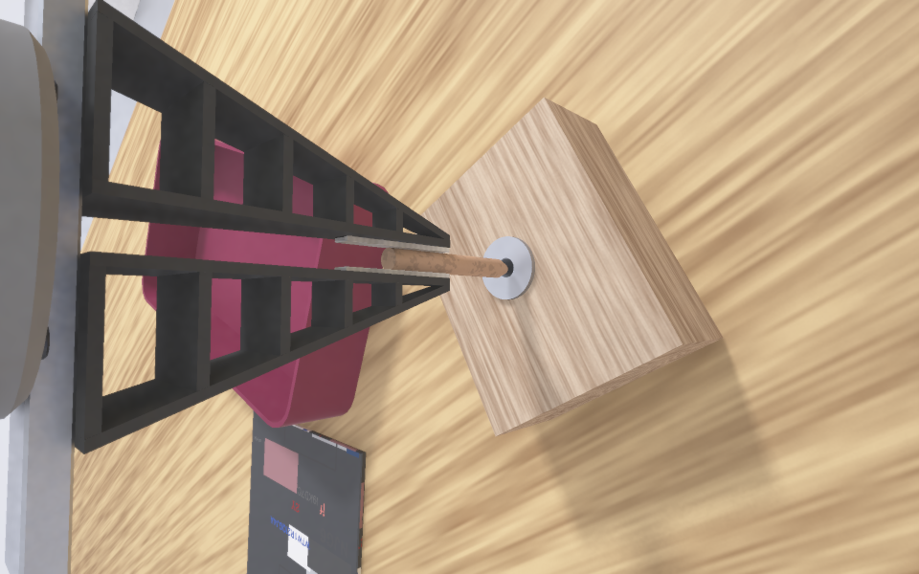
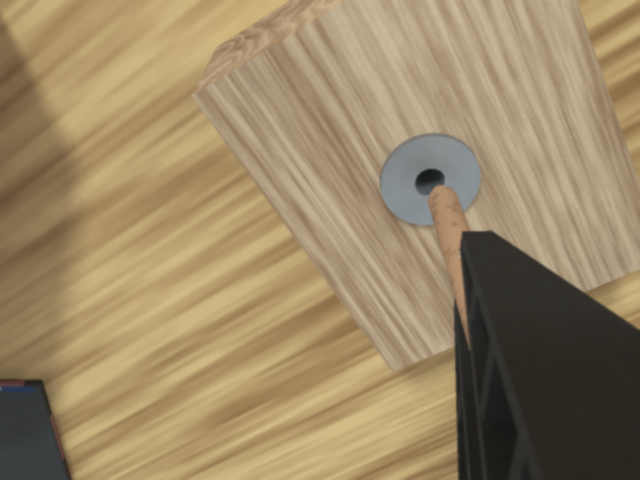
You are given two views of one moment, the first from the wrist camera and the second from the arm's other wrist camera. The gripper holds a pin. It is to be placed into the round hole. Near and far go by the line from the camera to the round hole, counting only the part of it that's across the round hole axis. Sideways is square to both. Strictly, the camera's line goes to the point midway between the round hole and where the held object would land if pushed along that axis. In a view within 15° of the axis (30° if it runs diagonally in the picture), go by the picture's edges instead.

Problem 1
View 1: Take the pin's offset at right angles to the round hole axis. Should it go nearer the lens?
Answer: No

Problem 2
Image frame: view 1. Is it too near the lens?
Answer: Yes
